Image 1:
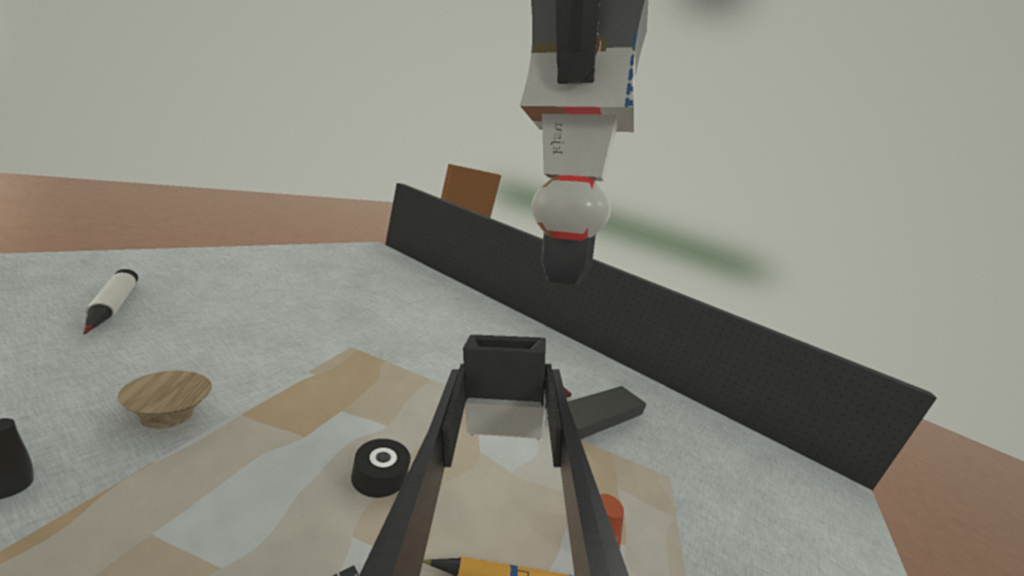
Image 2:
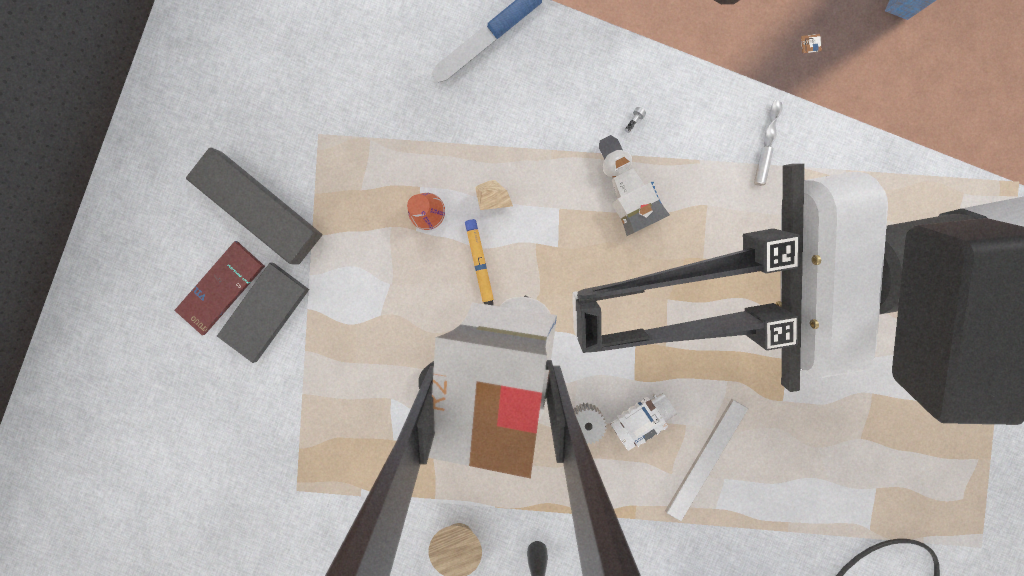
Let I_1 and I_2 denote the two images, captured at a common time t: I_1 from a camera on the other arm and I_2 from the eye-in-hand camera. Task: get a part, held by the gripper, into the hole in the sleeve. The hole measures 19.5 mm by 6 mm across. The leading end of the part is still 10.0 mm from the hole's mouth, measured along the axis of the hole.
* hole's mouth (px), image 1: (505, 342)
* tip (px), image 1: (562, 282)
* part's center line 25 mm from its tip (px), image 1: (570, 213)
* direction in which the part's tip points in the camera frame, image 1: [-0.09, 0.99, 0.14]
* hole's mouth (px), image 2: (591, 330)
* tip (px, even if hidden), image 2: (530, 311)
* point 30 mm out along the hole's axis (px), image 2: (605, 357)
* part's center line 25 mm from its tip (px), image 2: (522, 328)
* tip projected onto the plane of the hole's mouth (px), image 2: (529, 304)
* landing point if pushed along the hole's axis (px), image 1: (561, 308)
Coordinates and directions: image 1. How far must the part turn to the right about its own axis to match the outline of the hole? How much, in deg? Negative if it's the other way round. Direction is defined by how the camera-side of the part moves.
10
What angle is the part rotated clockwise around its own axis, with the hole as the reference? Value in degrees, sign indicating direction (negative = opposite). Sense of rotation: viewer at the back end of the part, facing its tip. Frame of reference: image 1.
10
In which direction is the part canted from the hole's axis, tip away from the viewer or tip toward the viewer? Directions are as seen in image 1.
toward
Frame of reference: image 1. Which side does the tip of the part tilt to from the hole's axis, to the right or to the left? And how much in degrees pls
5° left
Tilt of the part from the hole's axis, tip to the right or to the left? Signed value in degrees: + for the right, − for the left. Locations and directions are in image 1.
-5
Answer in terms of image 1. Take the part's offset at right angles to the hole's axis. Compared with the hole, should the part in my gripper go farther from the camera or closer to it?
It should go closer to the camera.
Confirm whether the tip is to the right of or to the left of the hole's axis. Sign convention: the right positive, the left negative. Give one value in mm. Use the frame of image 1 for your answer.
18.6
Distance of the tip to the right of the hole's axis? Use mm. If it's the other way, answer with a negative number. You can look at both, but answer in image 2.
-25.2
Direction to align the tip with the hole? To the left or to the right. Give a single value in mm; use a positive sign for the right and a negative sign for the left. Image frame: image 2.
25.2
